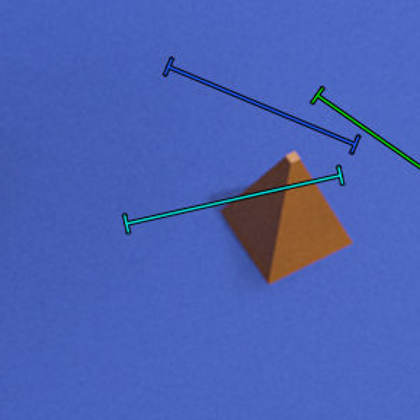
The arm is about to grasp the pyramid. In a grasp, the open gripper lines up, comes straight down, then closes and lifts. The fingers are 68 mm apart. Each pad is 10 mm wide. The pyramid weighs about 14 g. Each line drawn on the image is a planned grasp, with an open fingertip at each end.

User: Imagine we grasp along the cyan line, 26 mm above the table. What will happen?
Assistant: It's held firmly, and lifts cleanly.
